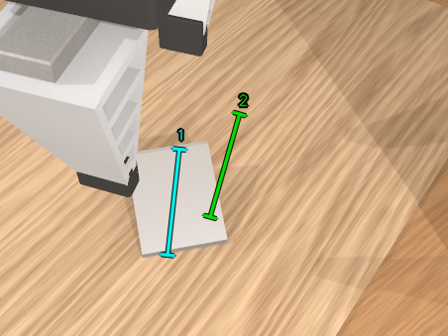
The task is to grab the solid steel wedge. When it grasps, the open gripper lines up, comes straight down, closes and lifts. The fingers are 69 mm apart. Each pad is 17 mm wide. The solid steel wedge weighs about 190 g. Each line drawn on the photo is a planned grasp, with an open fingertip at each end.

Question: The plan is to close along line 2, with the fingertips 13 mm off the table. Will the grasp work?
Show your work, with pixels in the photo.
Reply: Open fingertips: [210, 216] and [239, 114]
Way in: clear.
The fingers overlap it by 7 mm from their tips.
They meet a corner or a slope.
That's too steep for friction to hold.
Answer: No
